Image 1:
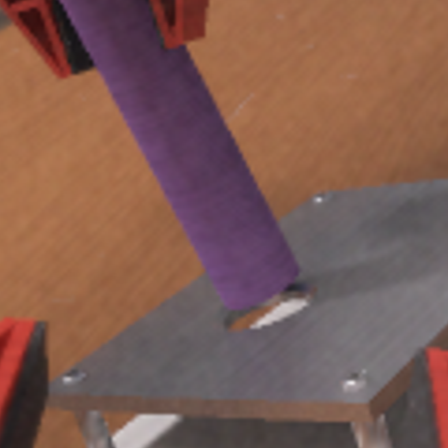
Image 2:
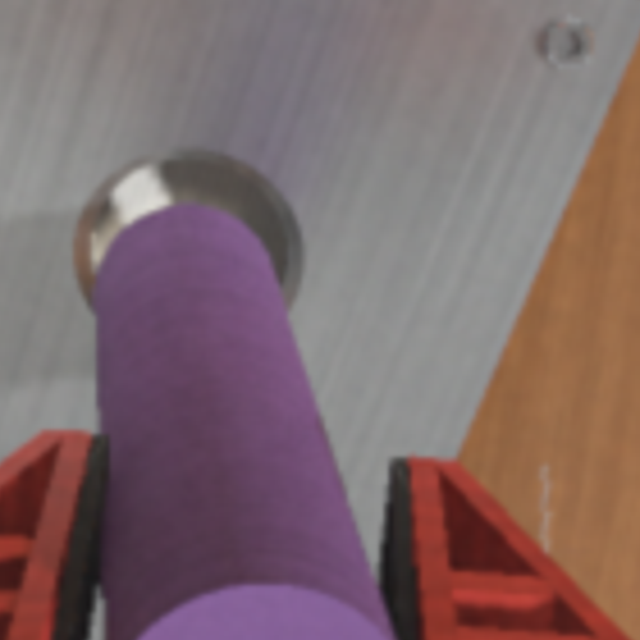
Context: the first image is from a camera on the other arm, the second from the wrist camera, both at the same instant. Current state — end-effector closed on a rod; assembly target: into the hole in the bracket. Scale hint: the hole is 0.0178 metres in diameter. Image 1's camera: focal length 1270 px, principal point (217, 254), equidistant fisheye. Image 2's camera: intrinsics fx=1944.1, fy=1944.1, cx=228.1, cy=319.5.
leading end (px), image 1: (262, 285)
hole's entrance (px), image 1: (263, 305)
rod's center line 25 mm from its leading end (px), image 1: (202, 172)
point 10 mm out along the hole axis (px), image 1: (247, 257)
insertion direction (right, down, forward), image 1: [0.32, 0.91, 0.27]
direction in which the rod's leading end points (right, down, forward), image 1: [0.45, 0.84, 0.31]
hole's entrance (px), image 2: (188, 258)
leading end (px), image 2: (185, 291)
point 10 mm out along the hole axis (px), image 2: (181, 302)
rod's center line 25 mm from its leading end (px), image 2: (201, 388)
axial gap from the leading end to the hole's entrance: 0.32 cm
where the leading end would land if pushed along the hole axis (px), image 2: (187, 277)
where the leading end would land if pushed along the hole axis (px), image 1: (267, 301)
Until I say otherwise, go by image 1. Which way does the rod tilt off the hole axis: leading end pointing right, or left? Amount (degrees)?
8.4° right
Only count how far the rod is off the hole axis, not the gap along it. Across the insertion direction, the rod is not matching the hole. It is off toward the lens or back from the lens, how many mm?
Back from the lens, 1.6 mm.
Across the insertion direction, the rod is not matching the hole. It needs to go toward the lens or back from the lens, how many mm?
Toward the lens, 1.6 mm.
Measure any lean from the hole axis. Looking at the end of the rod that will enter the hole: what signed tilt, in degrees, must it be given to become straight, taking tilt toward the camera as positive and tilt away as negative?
2.3°
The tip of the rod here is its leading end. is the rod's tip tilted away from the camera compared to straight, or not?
yes
